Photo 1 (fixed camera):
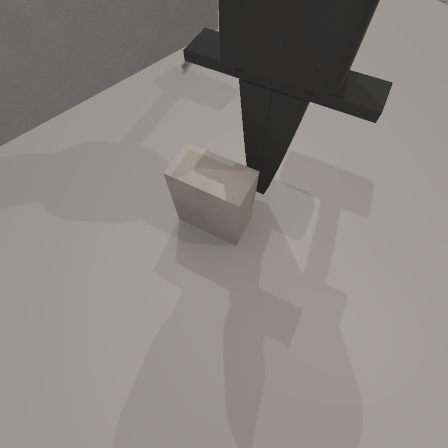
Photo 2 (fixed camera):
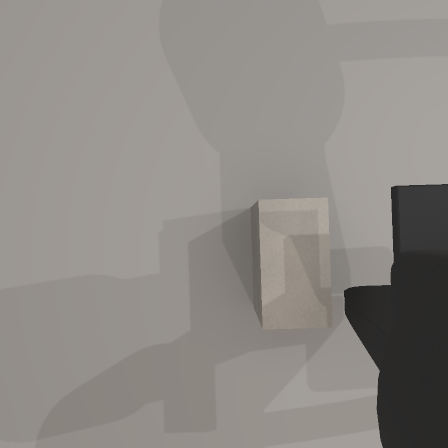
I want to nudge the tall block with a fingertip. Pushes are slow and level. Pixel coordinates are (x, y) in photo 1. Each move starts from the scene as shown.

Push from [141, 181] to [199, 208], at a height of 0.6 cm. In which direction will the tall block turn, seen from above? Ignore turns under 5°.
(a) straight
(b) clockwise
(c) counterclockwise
a

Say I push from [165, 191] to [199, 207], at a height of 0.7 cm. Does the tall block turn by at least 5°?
No.

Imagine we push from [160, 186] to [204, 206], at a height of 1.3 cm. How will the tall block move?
It slides along with almost no turn.
